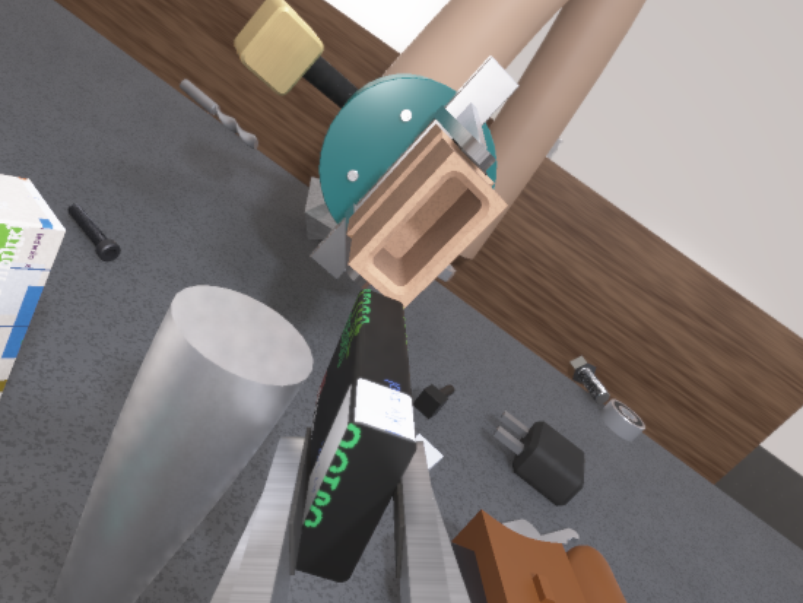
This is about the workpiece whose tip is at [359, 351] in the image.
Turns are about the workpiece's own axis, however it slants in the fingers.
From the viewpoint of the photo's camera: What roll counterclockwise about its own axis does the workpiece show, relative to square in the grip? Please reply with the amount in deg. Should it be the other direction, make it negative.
-20
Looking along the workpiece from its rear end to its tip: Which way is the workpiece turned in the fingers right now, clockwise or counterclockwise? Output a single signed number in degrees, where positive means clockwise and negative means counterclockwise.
20
